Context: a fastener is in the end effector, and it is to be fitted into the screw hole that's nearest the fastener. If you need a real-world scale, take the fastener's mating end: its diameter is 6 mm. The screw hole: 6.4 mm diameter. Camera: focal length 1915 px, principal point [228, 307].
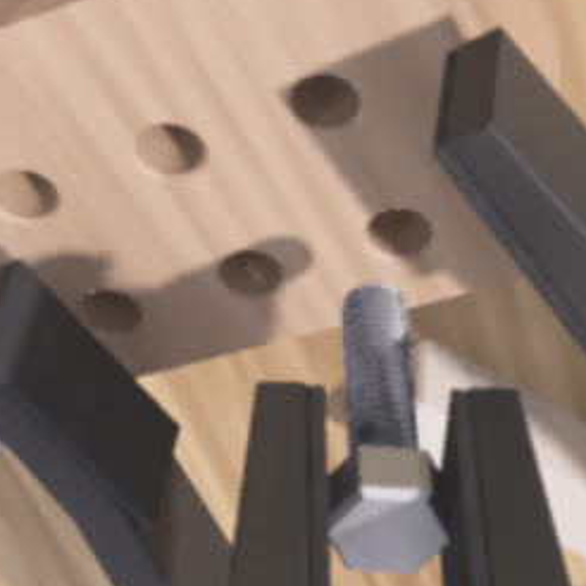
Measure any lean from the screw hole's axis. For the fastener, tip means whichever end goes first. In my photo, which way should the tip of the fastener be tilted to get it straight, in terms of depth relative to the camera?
Toward the camera
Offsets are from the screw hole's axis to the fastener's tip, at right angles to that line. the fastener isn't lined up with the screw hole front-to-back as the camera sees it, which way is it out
forward, toward the camera
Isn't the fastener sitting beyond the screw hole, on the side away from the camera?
No
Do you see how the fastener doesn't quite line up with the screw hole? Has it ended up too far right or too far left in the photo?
It's ended up too far left.
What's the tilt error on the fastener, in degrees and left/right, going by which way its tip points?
5° left
